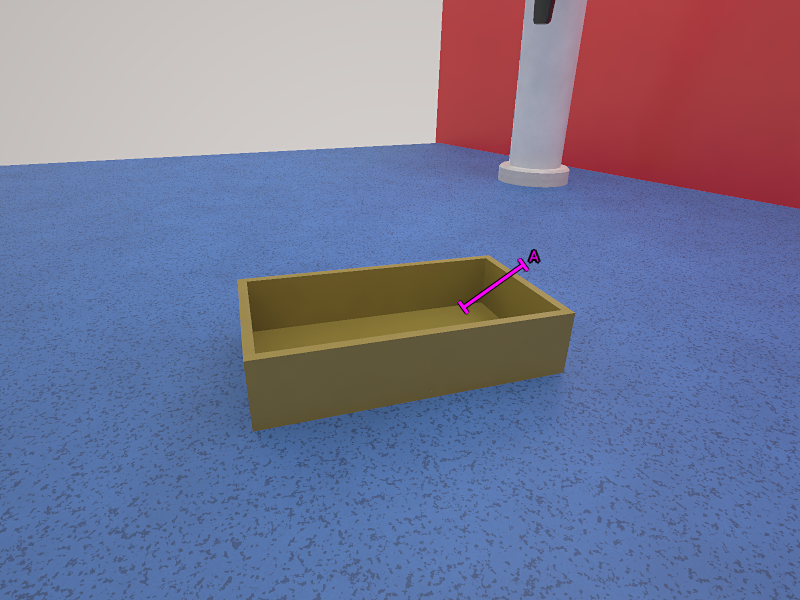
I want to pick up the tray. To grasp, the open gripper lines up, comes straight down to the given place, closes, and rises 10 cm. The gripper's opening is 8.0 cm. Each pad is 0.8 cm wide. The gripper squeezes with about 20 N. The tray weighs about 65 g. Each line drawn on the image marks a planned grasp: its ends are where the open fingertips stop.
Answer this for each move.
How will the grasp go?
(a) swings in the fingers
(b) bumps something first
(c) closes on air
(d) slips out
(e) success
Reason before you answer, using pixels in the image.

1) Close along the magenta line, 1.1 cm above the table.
Open fingertips: (463, 307) and (523, 264)
Way in: clear.
The fingers overlap it by 1.8 cm from their tips.
Width at the pads: 0.8 cm
Once gripped, the pads press on it about 20° from head-on.
Weight: about 65 g
Center of mass: (395, 333), 7.1 cm horizontally from the middle of where it's gripped
The pads can hold that.
Answer: e
